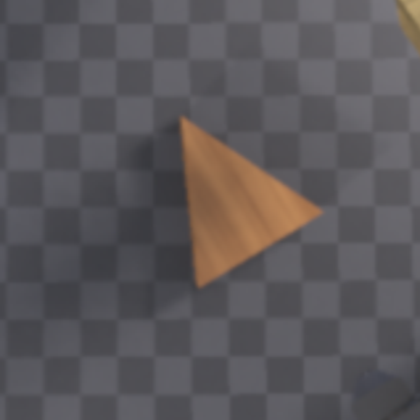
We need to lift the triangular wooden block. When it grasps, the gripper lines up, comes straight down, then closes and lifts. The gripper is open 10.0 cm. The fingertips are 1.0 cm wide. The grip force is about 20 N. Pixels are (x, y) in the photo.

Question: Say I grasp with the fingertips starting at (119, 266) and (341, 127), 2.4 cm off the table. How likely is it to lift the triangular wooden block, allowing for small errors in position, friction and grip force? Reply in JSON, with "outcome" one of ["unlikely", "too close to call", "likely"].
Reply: {"outcome": "too close to call"}
